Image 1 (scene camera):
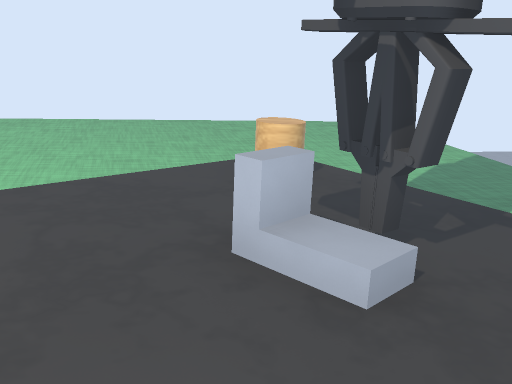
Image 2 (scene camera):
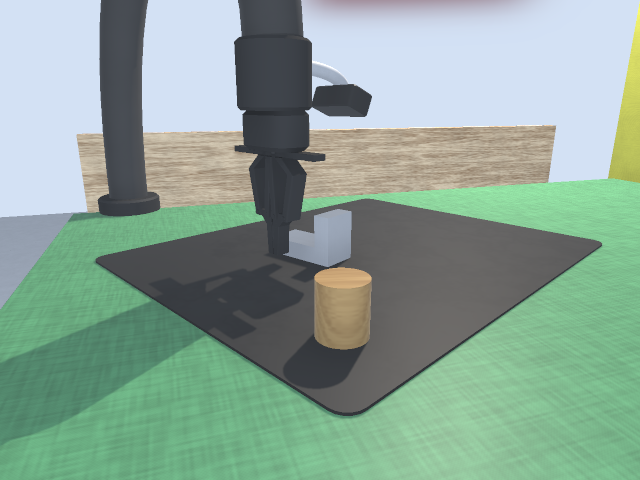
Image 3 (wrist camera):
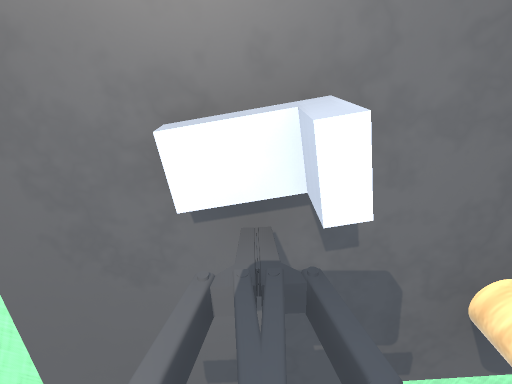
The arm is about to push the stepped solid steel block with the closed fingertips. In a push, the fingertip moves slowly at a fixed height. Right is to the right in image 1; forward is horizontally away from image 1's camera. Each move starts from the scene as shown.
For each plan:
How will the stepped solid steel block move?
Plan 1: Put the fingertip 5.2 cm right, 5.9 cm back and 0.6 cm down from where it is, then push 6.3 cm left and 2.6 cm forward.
It slides along with almost no turn.
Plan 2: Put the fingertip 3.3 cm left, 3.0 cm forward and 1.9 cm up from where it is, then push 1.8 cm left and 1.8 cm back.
It slides, and turns counterclockwise by about 10° (seen from above).
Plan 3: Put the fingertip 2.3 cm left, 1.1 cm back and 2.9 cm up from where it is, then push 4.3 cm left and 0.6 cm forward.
It slides, and turns counterclockwise by about 30° (seen from above).
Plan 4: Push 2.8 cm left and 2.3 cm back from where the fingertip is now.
It slides, and turns clockwise by about 15° (seen from above).
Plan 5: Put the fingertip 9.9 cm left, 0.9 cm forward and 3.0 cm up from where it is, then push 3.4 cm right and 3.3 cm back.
It slides, and turns counterclockwise by about 15° (seen from above).
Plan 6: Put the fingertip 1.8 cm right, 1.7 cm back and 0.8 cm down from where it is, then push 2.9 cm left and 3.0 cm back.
It slides, and turns clockwise by about 25° (seen from above).
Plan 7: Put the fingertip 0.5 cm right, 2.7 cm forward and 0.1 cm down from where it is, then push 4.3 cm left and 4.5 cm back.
It slides along with almost no turn.
